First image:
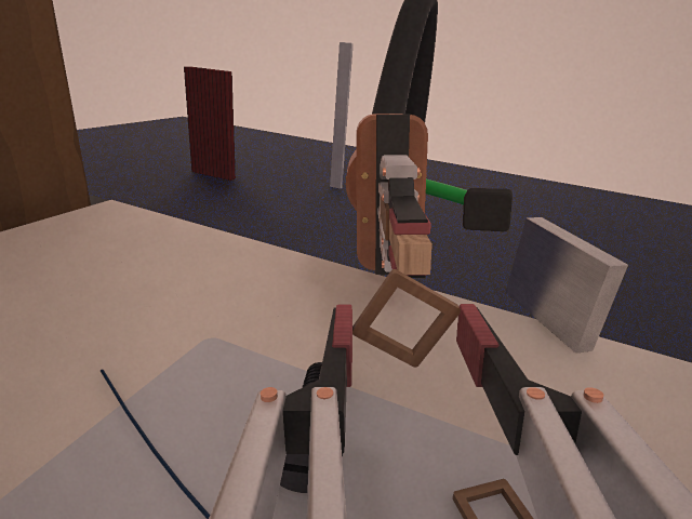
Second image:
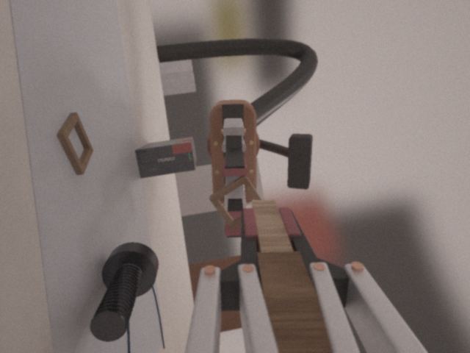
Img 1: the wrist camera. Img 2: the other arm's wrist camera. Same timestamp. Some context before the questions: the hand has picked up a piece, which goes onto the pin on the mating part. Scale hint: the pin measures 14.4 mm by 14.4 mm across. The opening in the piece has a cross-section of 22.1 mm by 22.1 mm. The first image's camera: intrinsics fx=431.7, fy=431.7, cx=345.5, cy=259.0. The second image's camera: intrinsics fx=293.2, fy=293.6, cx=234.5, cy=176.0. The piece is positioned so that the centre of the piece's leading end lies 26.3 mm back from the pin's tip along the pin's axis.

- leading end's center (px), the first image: [404, 317]
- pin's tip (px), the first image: [415, 259]
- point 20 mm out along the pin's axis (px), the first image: [421, 275]
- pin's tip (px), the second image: [263, 210]
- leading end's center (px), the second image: [238, 203]
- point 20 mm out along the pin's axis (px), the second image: [260, 198]
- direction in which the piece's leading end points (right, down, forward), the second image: [0.05, 0.32, -0.94]
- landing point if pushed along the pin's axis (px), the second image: [239, 220]
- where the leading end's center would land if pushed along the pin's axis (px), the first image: [398, 291]
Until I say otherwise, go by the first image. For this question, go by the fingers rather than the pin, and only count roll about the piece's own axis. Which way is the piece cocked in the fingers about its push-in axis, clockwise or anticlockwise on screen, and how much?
clockwise, 32°
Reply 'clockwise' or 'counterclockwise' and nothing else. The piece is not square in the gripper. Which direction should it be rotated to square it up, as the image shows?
counterclockwise
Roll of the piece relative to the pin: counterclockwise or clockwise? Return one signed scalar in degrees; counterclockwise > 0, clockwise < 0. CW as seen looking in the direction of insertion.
-32
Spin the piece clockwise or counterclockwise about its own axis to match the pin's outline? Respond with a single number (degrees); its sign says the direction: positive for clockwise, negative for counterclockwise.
-32
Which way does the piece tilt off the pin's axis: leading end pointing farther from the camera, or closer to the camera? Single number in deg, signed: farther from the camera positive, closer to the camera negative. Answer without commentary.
-2
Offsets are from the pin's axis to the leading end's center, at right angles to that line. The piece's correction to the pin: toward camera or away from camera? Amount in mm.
Toward camera, 12.7 mm.
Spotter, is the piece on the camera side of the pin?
No
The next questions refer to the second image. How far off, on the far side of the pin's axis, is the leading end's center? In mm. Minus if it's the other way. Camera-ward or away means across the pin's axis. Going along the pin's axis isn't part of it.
+4.9
